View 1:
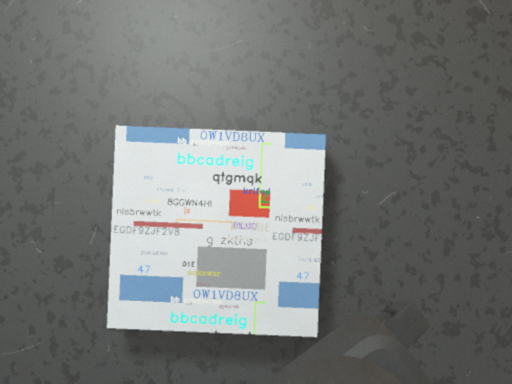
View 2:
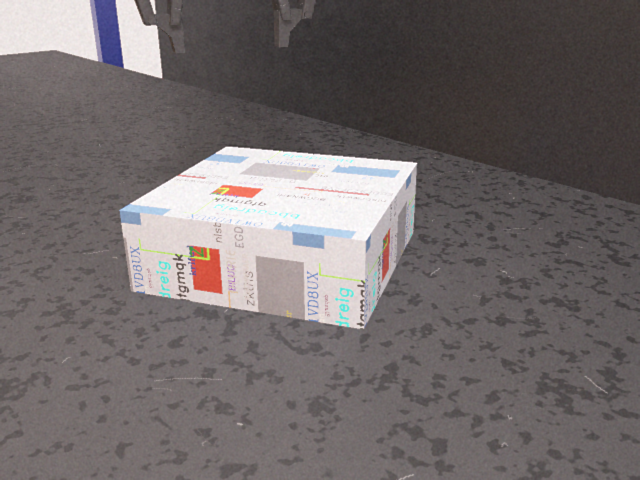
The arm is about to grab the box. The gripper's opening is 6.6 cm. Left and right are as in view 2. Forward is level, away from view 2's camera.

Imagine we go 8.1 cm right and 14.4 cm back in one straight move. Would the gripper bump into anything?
No
